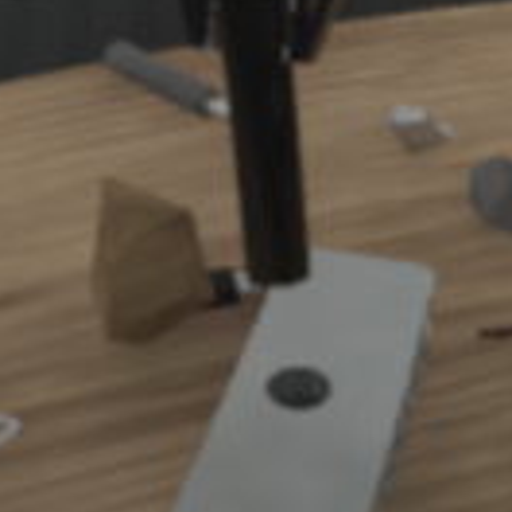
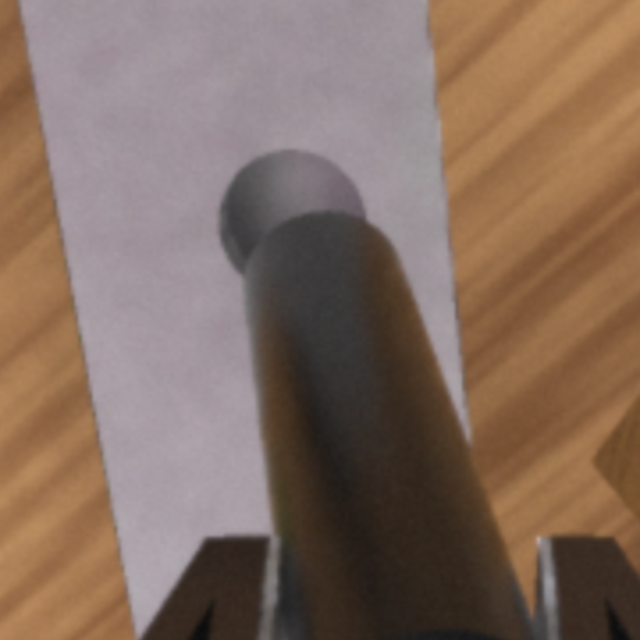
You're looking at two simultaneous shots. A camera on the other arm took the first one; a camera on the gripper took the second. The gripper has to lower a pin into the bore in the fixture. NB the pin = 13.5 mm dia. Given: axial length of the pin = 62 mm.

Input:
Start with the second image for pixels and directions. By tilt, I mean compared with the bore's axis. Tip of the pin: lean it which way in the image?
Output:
Right

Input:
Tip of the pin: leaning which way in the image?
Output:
Left

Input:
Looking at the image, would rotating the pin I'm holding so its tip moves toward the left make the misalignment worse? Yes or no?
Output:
Yes

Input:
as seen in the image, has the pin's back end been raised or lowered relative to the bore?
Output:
it's been lowered.

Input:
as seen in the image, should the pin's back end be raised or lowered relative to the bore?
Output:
it should be raised.

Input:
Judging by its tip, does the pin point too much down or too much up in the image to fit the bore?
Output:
up

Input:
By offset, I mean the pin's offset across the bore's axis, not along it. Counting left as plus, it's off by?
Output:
-4.6 mm
